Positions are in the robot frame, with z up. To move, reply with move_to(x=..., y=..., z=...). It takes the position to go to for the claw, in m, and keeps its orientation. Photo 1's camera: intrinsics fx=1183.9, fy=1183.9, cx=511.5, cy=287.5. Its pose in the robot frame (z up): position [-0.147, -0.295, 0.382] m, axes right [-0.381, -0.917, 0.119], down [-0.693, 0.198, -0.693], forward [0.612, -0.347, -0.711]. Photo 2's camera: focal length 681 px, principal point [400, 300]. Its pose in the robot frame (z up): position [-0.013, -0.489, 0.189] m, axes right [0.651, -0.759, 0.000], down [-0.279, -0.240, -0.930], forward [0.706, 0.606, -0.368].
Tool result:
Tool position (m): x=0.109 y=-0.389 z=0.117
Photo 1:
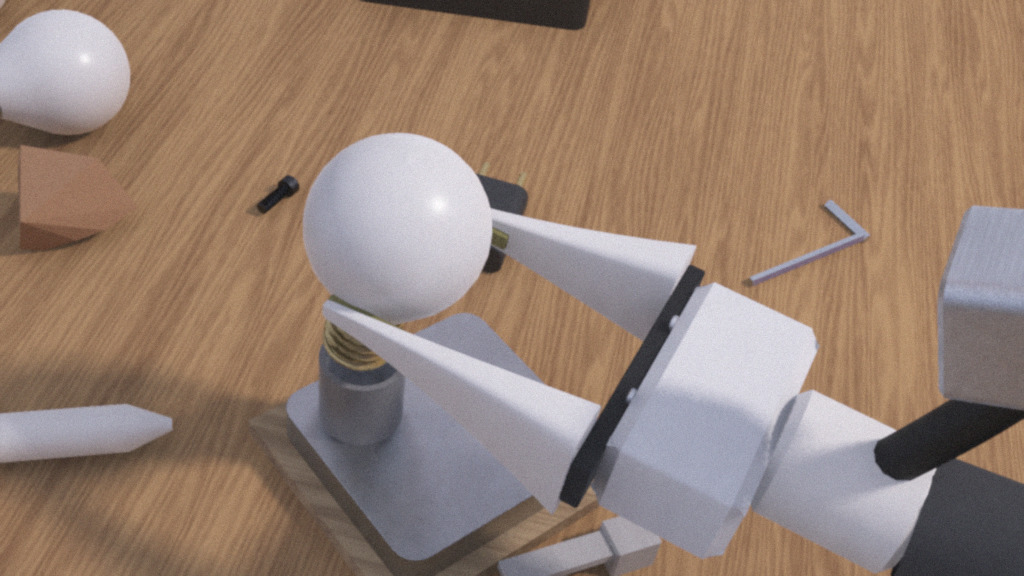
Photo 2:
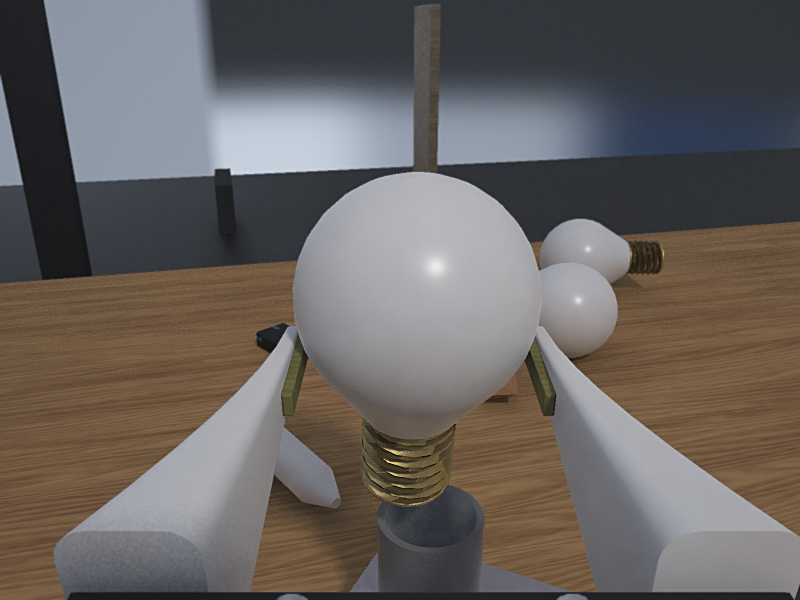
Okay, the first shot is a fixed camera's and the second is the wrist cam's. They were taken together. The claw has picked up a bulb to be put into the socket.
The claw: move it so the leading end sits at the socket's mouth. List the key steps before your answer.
Now at x=0.109 y=-0.389 z=0.117
Move by x=0.006 y=-0.004 z=-0.016
x: 0.109 + 0.006 = 0.115
y: -0.389 - 0.004 = -0.393
z: 0.117 - 0.016 = 0.101
Final answer: move_to(x=0.115, y=-0.393, z=0.101)
